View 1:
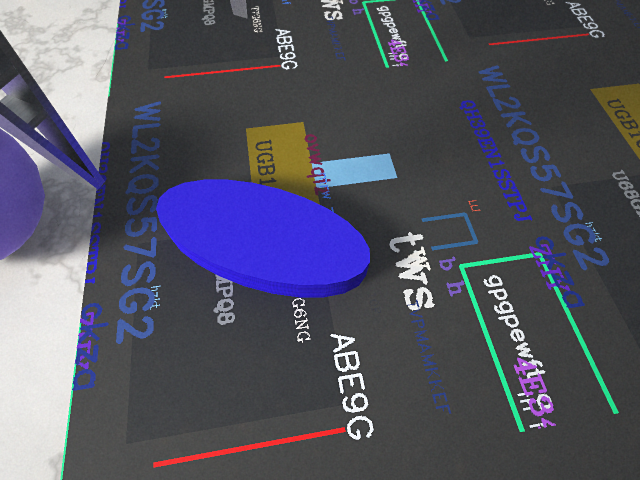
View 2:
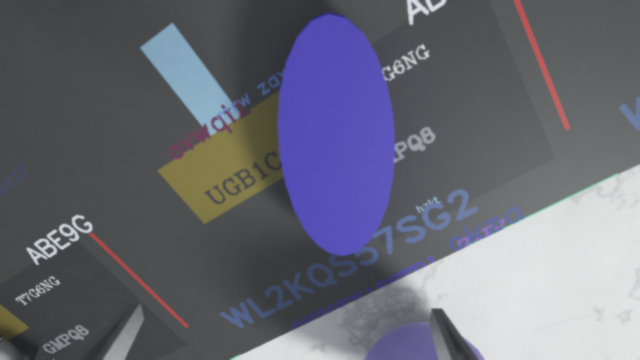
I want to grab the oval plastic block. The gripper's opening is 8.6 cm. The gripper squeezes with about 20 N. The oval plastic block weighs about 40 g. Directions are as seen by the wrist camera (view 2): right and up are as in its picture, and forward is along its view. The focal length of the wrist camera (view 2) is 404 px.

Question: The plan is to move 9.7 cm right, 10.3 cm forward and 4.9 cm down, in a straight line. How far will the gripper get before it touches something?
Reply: About 11.2 cm

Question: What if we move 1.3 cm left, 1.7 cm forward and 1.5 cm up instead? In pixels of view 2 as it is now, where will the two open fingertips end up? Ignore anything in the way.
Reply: (126, 251) and (377, 255)

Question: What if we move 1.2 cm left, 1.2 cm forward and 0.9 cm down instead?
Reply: (121, 327) and (382, 331)

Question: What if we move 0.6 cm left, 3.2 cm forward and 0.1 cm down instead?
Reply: (163, 285) and (391, 289)

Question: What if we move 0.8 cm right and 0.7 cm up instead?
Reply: (169, 286) and (457, 291)
